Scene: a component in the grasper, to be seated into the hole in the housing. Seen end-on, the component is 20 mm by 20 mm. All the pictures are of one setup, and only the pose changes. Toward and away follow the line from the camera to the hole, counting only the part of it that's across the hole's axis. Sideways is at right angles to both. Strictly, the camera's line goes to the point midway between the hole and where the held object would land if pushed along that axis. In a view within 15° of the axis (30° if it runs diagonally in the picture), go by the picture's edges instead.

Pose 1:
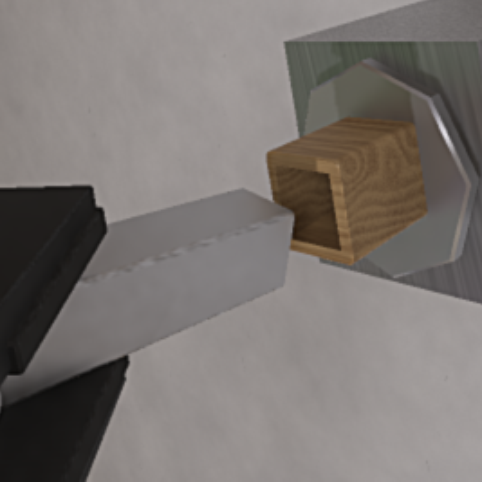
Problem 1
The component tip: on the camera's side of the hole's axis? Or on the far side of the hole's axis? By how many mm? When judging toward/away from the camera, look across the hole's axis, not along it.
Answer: far side, 6.0 mm
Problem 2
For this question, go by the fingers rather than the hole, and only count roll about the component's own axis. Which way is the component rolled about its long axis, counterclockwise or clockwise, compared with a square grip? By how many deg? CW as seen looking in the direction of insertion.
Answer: 0°
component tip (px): (261, 236)
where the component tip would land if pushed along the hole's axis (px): (296, 217)
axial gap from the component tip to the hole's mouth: 12.1 mm

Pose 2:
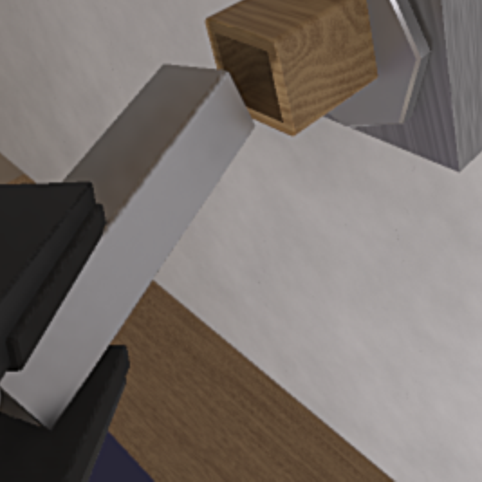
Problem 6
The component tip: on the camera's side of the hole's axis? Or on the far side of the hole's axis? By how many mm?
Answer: far side, 1.7 mm
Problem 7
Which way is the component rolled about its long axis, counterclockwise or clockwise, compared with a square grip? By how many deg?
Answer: counterclockwise, 4°
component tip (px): (209, 96)
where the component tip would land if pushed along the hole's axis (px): (243, 76)
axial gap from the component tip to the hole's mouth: 10.8 mm

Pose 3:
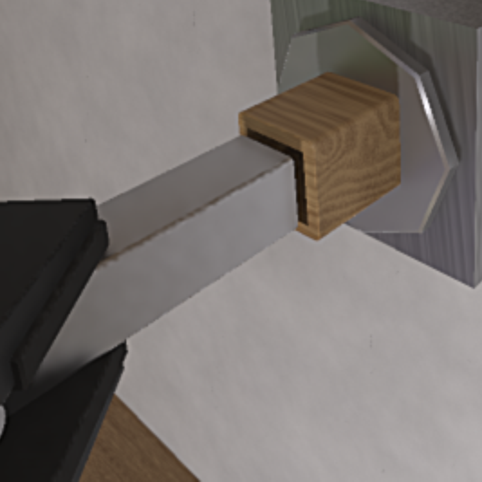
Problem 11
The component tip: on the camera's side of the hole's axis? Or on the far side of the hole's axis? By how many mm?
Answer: 0.0 mm
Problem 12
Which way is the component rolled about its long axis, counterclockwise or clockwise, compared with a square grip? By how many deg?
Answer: 0°
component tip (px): (268, 181)
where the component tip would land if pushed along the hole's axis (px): (277, 176)
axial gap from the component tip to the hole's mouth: 2.9 mm

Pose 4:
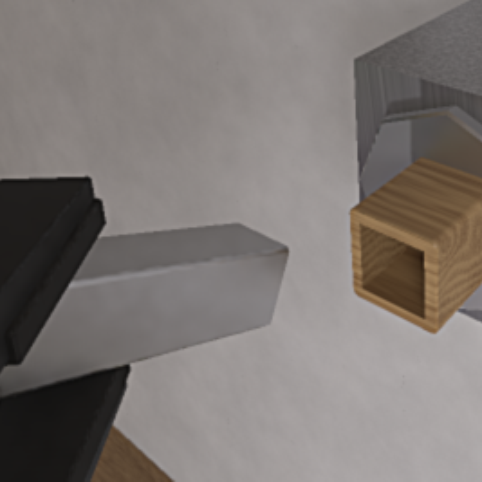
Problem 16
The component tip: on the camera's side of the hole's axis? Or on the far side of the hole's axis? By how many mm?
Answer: far side, 18.0 mm
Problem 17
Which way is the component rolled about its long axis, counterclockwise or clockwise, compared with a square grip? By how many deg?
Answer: 0°
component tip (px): (252, 272)
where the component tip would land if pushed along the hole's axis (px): (311, 229)
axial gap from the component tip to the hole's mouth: 21.8 mm
